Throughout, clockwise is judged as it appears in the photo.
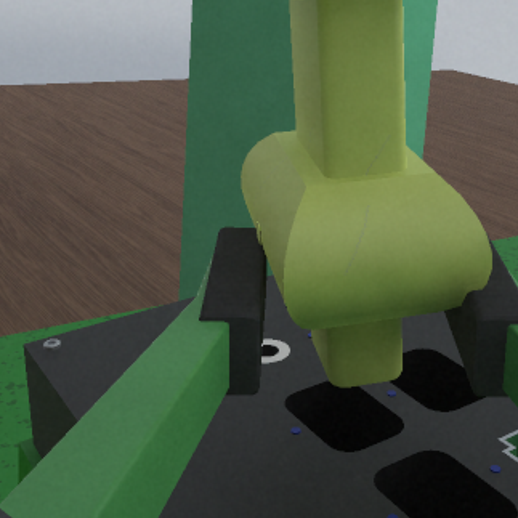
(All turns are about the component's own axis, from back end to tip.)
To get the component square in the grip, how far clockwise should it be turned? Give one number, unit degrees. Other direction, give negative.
10

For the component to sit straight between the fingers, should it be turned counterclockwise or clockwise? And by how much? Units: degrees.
Clockwise, 10 degrees
